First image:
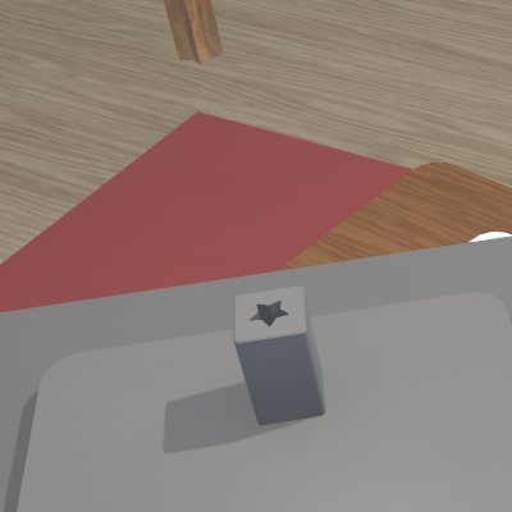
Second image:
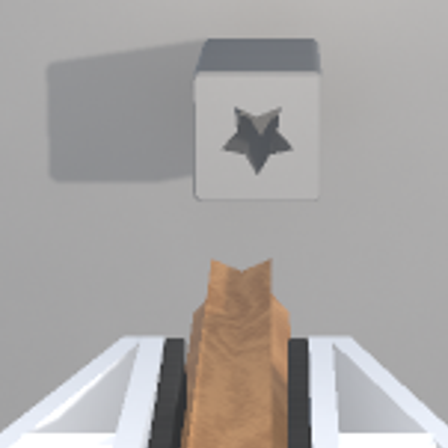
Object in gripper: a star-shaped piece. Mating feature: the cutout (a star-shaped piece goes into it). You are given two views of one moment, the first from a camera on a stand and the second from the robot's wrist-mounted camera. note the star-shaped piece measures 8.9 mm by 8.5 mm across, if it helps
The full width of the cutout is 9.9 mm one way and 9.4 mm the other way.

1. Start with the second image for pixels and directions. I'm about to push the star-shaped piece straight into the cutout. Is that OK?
Yes. It's lined up and straight, so slide it straight in.
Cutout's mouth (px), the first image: (269, 312)
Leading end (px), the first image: (201, 53)
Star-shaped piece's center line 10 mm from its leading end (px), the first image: (190, 8)
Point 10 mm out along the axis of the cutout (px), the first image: (261, 282)
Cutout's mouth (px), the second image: (257, 137)
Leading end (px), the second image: (241, 298)
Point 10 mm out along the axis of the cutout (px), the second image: (255, 154)
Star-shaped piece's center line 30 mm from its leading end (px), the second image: (234, 418)
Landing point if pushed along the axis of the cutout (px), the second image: (256, 136)
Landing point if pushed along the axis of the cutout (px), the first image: (268, 312)
